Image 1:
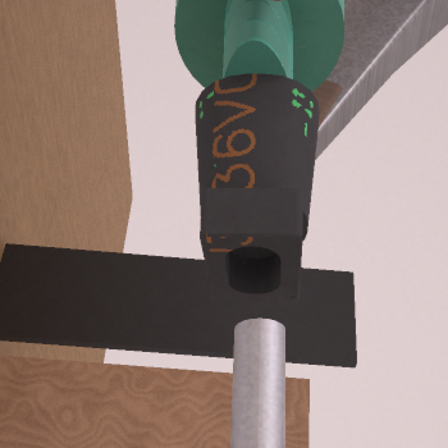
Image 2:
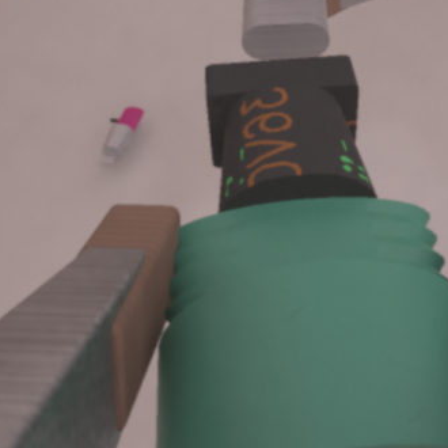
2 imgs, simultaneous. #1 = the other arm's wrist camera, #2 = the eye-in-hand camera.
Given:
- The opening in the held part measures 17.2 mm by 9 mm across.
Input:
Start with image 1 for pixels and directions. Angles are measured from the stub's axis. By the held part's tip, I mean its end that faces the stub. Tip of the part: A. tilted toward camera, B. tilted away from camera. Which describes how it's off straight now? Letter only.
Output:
B
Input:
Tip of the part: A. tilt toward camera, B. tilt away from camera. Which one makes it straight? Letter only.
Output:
A
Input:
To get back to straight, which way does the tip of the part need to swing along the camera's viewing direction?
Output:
Toward the camera
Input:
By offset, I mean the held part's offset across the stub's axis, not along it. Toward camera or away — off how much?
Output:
1.4 mm away from the camera.
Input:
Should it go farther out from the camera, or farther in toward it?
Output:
Farther in toward the camera, 1.4 mm.
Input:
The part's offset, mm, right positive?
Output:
-1.2 mm
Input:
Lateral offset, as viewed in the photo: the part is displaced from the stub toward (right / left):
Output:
Left
